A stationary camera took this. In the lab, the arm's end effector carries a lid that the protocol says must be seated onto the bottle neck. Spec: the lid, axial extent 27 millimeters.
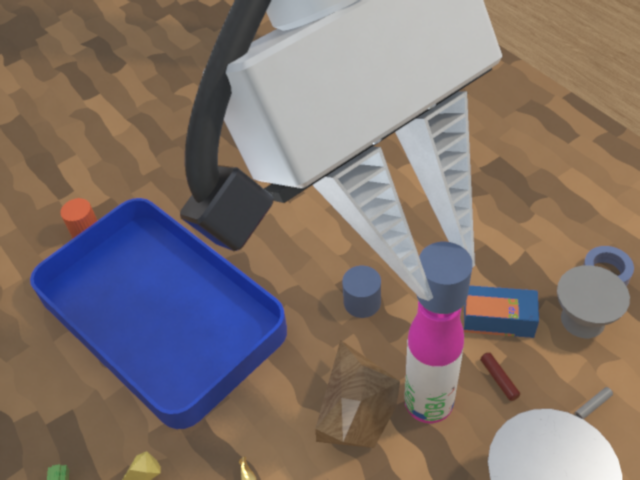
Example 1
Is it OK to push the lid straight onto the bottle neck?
Yes. It's lined up and straight, so slide it straight on.
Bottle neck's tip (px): (439, 302)
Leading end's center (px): (441, 293)
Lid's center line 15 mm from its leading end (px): (443, 276)
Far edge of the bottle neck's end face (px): (441, 286)
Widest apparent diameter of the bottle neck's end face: 42 px
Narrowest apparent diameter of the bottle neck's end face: 34 px
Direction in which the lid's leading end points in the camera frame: [0.06, 0.63, 0.77]
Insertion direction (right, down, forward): [0.07, 0.62, 0.78]
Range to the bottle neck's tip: 42.2 cm
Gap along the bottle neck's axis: 10.2 mm
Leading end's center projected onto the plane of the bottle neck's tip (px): (440, 303)
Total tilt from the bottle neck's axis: 0 degrees
